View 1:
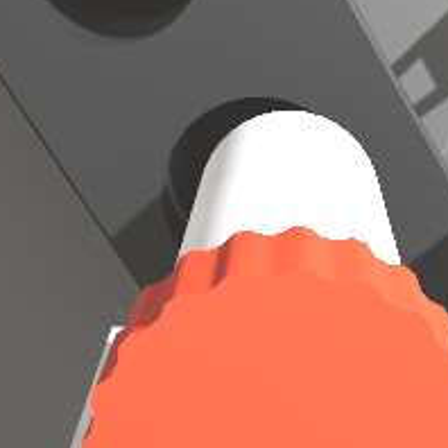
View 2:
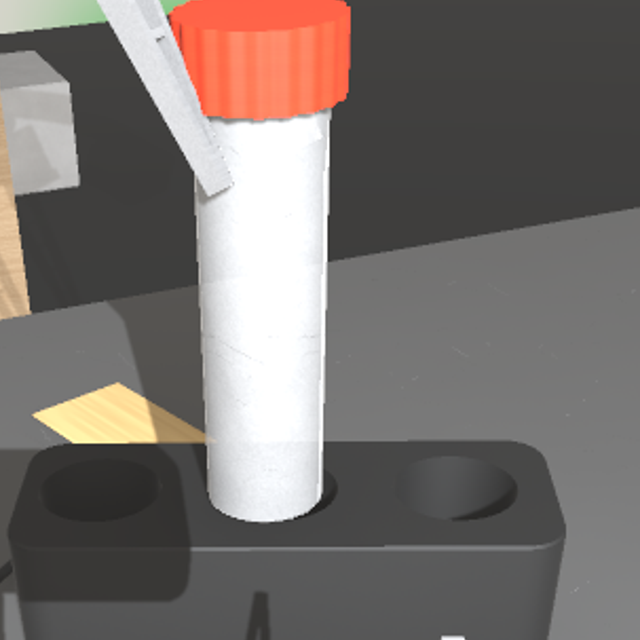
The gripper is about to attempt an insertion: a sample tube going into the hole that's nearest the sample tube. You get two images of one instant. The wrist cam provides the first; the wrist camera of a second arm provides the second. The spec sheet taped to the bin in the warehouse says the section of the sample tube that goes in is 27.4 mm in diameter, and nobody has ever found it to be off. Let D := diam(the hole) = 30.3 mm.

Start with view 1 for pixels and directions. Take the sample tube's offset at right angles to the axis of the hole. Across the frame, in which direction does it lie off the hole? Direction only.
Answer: right
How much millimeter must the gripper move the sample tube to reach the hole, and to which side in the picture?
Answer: 4 mm to the left
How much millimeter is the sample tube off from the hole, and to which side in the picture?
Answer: 4 mm to the right
